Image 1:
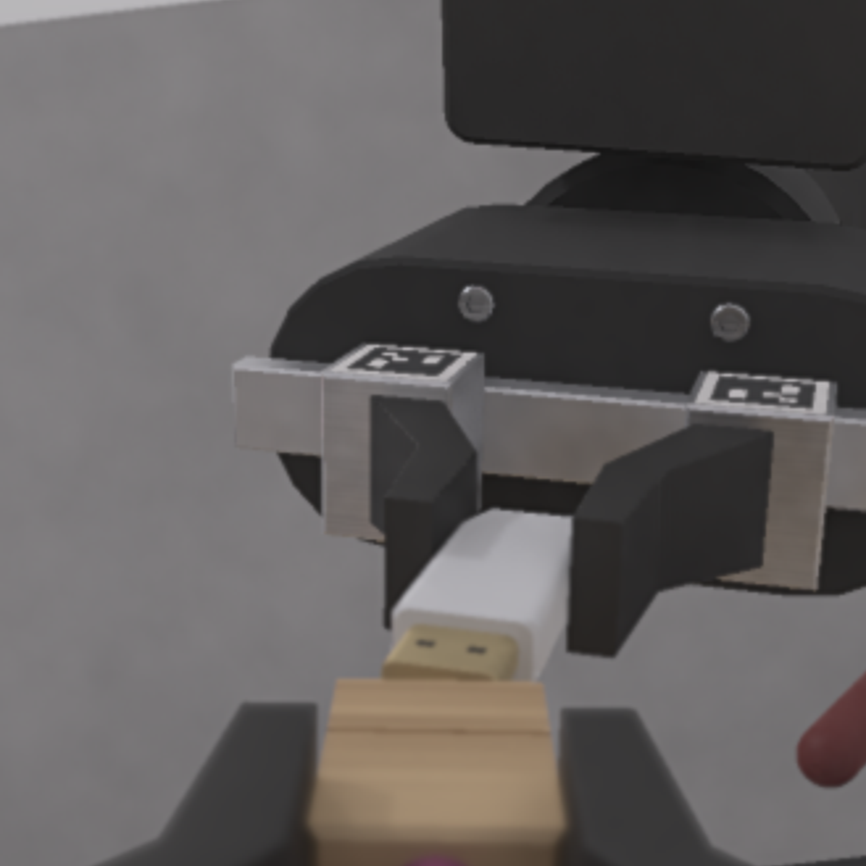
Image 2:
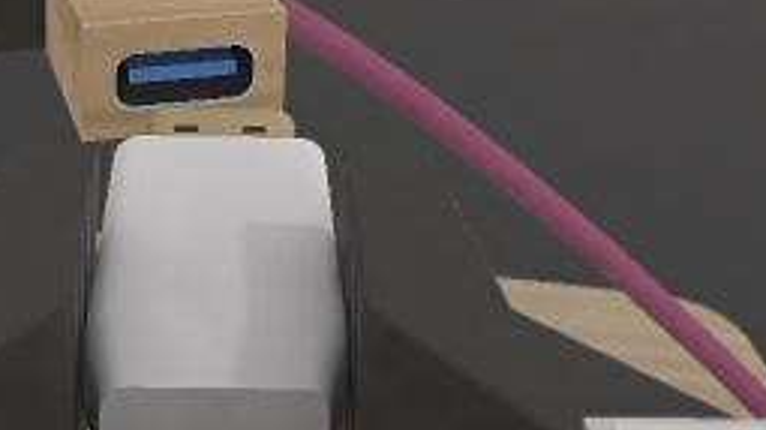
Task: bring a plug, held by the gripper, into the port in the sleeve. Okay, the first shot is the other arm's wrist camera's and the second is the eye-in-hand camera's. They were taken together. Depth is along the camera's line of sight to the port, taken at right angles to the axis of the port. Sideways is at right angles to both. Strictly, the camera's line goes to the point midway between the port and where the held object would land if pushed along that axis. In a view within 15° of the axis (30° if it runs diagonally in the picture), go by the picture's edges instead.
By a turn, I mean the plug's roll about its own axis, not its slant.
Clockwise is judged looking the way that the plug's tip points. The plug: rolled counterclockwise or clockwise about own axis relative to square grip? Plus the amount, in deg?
0°
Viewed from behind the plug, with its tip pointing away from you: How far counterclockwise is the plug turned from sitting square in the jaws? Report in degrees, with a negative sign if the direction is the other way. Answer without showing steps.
0
